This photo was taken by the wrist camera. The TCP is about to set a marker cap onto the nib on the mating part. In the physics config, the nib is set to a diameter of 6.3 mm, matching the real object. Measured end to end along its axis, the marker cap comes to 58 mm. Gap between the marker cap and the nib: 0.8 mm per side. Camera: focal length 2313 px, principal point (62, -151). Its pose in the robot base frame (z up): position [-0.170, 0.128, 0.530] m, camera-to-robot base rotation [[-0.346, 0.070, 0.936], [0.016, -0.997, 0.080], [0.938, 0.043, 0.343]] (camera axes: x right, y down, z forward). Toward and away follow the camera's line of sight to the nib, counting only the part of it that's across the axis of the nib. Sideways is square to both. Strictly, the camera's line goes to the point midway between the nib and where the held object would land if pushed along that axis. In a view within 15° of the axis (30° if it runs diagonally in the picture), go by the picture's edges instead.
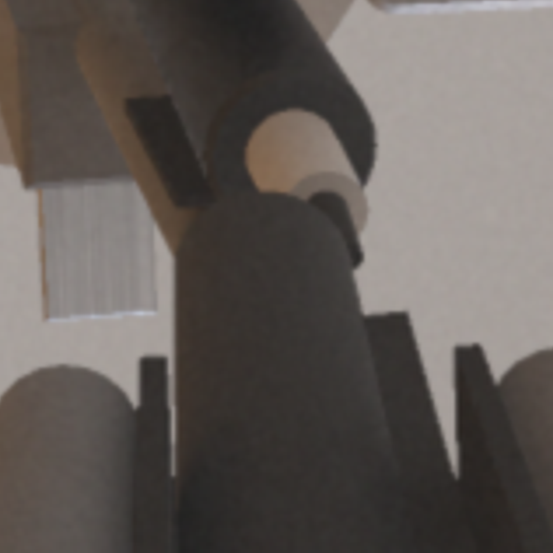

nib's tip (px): (348, 257)
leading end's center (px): (262, 274)
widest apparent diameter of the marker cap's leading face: 179 px
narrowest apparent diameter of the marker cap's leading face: 169 px
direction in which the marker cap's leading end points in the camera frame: [0.04, -0.17, 0.98]

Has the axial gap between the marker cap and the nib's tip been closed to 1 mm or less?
yes
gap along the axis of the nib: 0.9 mm
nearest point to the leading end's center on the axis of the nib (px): (352, 263)
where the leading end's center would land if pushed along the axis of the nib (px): (259, 268)

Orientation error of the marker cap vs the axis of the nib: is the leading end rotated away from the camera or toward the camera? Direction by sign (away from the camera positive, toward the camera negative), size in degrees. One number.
7

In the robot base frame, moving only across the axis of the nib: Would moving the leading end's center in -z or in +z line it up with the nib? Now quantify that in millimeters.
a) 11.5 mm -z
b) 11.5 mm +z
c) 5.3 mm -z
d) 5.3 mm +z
d

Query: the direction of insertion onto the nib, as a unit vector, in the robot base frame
[0.92, 0.31, 0.22]

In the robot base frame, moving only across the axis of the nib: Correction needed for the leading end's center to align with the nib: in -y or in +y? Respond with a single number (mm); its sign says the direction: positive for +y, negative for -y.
0.7

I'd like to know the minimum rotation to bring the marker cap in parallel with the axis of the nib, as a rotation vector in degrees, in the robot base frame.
[-3, 8, 3]

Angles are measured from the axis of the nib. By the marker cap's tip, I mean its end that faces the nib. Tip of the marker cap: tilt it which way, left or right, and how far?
6° to the left
